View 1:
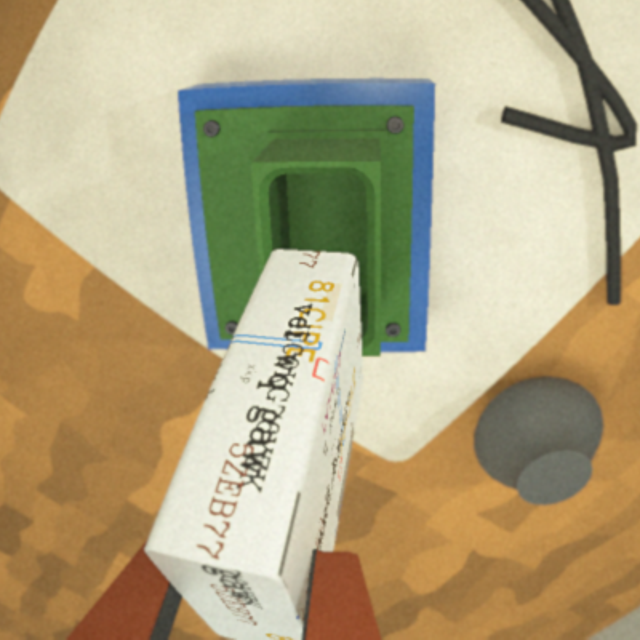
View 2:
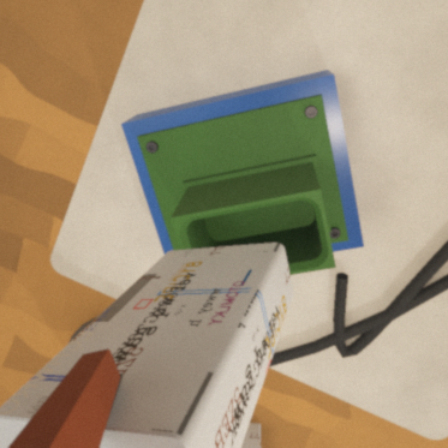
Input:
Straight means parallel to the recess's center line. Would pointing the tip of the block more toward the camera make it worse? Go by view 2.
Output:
No
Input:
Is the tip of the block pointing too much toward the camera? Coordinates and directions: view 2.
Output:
No
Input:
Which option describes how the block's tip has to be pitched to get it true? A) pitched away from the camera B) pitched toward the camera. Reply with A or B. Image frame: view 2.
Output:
B
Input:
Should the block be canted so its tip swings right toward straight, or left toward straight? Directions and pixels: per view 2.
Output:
Left
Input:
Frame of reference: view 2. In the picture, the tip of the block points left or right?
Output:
right
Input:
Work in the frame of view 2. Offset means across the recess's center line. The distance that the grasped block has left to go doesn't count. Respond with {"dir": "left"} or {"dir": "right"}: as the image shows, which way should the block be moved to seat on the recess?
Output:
{"dir": "right"}
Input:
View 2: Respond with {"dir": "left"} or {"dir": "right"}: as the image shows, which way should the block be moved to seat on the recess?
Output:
{"dir": "right"}
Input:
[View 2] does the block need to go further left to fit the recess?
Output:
no
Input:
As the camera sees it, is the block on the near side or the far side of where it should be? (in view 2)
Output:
the far side
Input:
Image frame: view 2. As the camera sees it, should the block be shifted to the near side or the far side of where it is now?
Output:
the near side
